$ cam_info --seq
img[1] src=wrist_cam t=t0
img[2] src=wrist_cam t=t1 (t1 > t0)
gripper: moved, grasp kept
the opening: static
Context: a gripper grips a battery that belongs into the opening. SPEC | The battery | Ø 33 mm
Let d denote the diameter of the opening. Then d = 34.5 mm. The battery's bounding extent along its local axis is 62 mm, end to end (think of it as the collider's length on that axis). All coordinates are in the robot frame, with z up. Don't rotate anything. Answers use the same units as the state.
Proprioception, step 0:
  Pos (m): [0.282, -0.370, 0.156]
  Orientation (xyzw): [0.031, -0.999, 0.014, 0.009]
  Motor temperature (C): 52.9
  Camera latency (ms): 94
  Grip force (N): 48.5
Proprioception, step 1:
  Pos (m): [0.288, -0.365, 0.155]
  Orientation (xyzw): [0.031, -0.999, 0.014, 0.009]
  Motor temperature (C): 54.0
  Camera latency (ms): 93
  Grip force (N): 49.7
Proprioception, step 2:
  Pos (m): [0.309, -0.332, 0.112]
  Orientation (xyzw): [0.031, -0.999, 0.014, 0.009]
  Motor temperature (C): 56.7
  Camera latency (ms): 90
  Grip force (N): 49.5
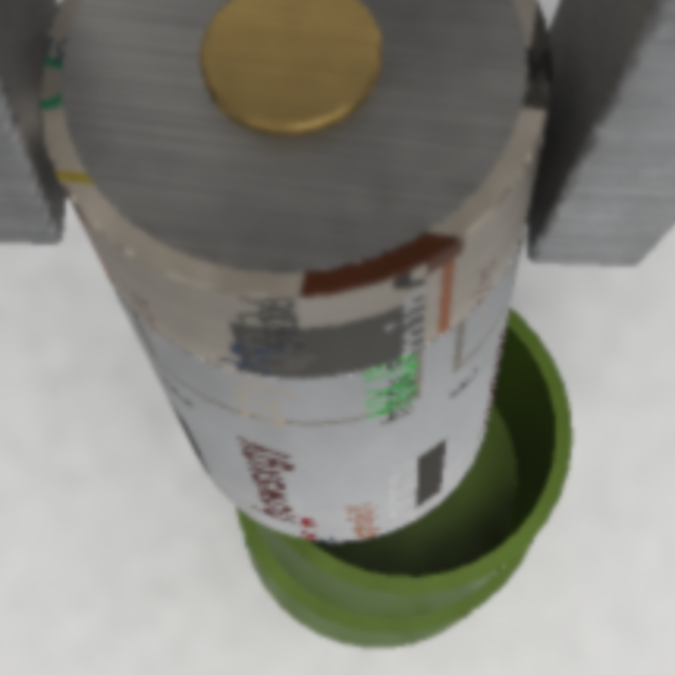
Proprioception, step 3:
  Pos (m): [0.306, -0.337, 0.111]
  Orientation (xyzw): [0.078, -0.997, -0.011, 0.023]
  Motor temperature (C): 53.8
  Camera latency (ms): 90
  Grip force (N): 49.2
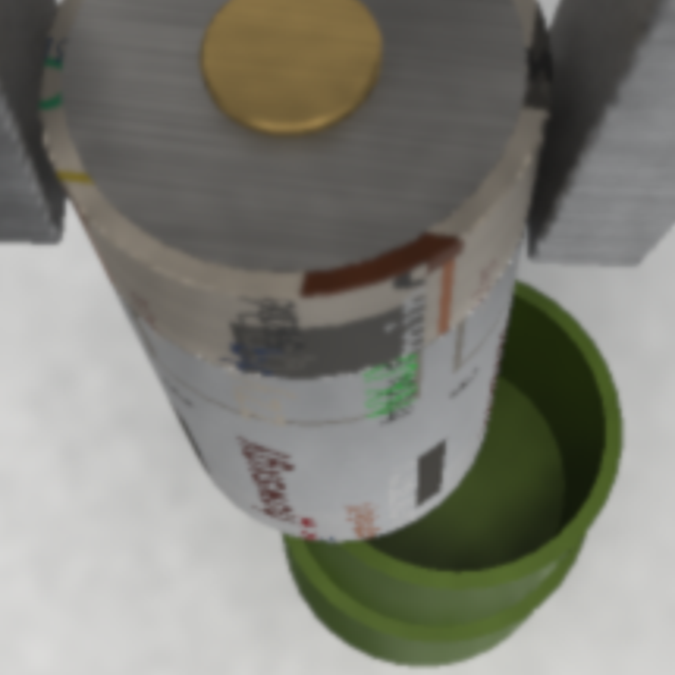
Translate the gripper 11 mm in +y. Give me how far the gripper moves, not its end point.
[0.000, 0.011, 0.000]

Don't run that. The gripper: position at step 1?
[0.288, -0.365, 0.155]
